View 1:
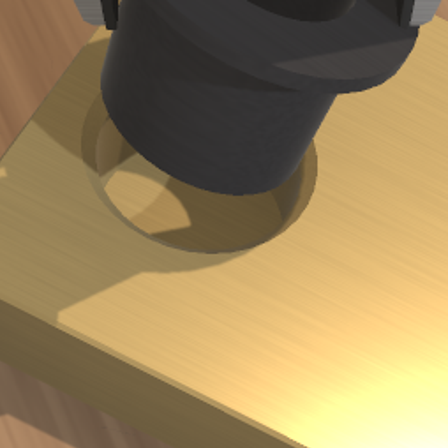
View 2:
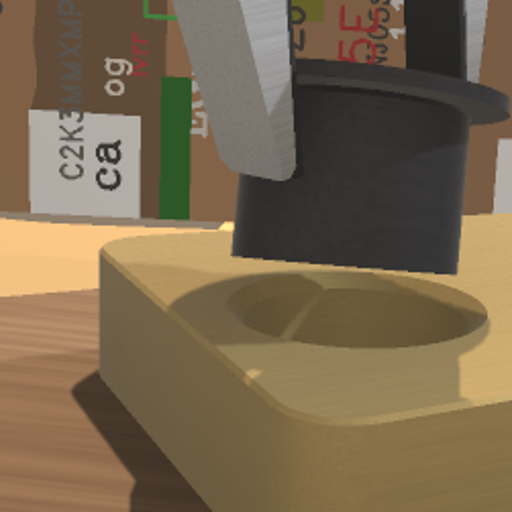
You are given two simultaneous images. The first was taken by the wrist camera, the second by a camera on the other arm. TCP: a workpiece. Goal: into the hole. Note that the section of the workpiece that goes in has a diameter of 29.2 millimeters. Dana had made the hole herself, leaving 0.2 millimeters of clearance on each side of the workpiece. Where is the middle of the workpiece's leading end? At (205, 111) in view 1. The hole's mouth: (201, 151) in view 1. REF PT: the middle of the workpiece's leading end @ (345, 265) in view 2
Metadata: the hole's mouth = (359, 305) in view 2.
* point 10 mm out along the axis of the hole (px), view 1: (209, 98)
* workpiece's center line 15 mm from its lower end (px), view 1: (244, 14)
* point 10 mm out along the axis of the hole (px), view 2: (363, 231)
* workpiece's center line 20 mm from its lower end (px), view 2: (359, 114)
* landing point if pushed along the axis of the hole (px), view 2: (344, 302)
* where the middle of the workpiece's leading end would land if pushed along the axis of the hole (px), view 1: (201, 137)
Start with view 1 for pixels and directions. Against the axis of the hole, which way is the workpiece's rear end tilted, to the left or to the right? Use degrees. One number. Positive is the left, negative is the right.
-12
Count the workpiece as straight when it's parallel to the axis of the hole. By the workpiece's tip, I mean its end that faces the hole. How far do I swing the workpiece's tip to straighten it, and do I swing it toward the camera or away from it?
8°, away from the camera
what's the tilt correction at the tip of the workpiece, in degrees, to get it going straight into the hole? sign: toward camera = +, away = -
-8°
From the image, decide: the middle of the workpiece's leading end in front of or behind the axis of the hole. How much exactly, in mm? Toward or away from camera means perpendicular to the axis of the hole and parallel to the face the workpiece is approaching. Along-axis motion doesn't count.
behind, 2.5 mm
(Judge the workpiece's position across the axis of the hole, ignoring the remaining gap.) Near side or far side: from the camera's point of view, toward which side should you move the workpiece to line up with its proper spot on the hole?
Near side
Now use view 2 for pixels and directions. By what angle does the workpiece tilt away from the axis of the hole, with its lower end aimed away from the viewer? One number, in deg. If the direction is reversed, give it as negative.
-15
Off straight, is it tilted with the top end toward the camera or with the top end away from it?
Top away
